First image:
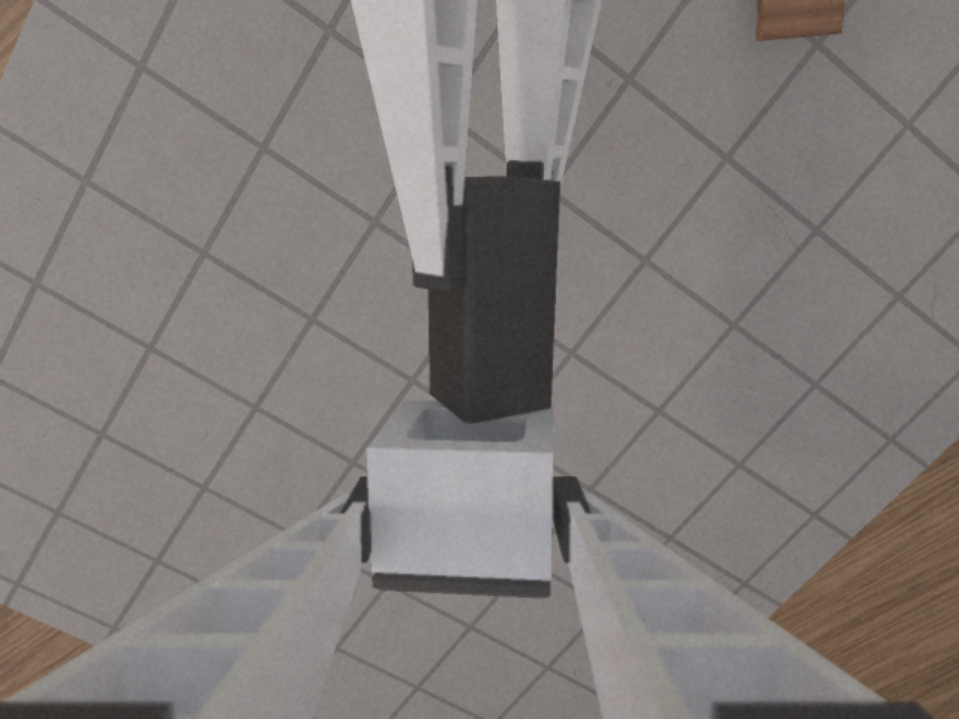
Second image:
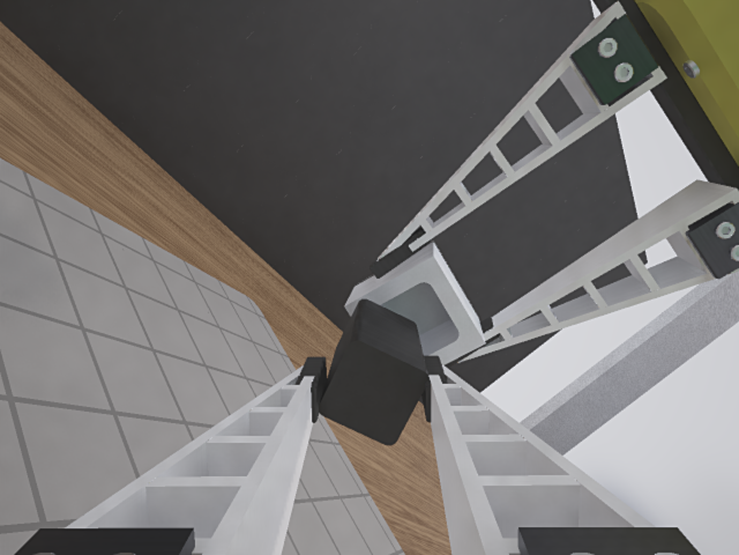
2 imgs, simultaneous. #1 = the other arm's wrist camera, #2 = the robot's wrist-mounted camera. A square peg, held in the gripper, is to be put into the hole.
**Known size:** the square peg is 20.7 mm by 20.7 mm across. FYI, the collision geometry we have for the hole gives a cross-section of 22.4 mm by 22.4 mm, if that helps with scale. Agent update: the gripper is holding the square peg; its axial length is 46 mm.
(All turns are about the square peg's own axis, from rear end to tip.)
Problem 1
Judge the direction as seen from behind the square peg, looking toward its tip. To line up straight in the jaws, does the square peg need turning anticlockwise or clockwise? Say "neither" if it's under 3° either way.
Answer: anticlockwise
